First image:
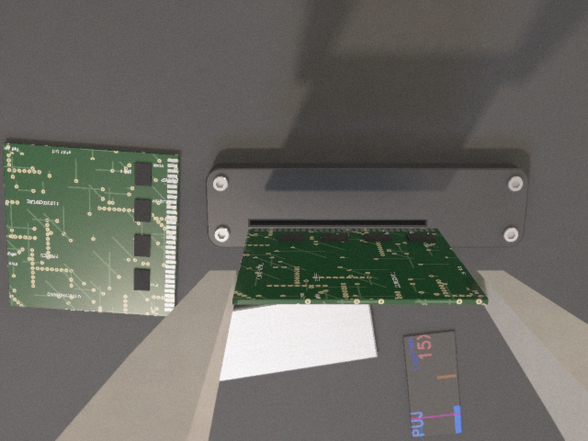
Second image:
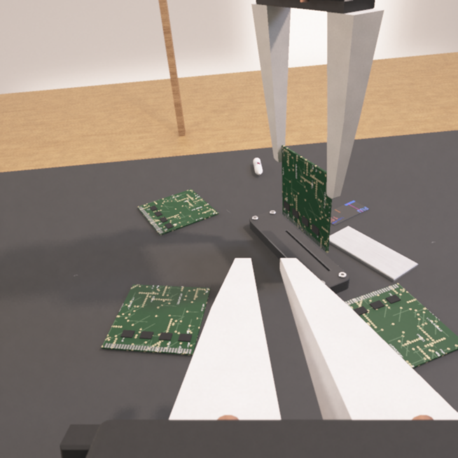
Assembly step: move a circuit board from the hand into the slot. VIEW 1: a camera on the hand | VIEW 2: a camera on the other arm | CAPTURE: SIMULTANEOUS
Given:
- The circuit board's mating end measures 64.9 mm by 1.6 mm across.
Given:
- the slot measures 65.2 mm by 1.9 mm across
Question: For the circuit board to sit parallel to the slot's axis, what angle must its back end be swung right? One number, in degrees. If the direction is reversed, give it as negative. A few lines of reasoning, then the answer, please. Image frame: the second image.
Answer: Leading end at (303,232)
50 mm back along its center line: (305,177)
If it were straight, that would be at (305,177)
The difference has a component of 0.6 px left
At about 1.35 px/mm, that's 0.6 / 1.35 = 0.4 mm
Its back end leans asin(0.4 / 50) = 0° that way
Answer: 0
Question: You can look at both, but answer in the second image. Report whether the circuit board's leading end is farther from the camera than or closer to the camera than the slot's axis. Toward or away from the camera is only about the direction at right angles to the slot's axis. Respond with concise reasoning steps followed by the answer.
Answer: The second image: leading end at (303,232), slot at (306,248)
The first image: leading end at (342,230), slot at (337,222)
Let g be the gap along the axis, d the offset away from the second image's camera, and s the offset to the right in the second image
s ≈ -2.4 mm
In the second image it looks 13.5 mm out along the axis: 0.8 g + 0.6 d = 13.5
In the first image it looks 1.2 mm across the axis (right is positive): 0.68 d - 0.73 s = 1.2
Solving: g = 17.5 mm, d = -0.8 mm
Answer: Closer
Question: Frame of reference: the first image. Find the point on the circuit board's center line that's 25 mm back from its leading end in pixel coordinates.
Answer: (348,252)
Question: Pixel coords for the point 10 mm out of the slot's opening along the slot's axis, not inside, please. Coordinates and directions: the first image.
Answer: (339,230)
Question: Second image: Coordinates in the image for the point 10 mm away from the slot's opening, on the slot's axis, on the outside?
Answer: (306,239)
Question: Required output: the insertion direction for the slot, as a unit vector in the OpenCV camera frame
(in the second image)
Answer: [0.08, 0.83, 0.56]
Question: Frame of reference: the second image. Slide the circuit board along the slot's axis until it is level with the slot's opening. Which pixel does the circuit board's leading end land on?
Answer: (303,249)
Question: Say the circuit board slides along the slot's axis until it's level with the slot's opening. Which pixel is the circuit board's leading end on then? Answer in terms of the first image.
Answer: (339,216)
